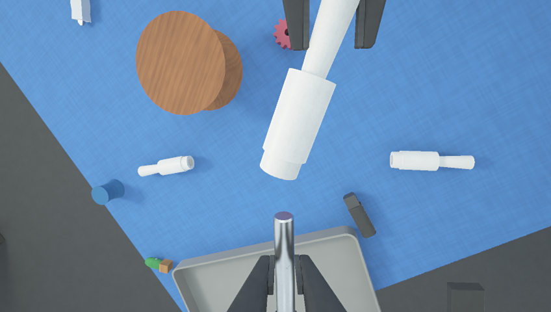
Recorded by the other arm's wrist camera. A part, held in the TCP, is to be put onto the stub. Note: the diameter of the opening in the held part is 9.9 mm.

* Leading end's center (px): (278, 171)
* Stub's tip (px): (283, 215)
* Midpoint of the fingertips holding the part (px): (332, 48)
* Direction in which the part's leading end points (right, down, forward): [-0.32, 0.91, 0.26]
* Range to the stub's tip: 11.2 cm
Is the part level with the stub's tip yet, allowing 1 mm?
No
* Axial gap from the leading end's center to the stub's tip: 19 mm
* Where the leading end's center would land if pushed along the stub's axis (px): (279, 212)
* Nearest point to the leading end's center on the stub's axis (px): (282, 173)
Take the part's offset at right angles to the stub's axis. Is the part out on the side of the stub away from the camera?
Yes
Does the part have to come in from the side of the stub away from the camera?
Yes
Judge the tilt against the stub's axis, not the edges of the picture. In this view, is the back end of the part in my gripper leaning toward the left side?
No
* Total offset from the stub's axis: 4 mm
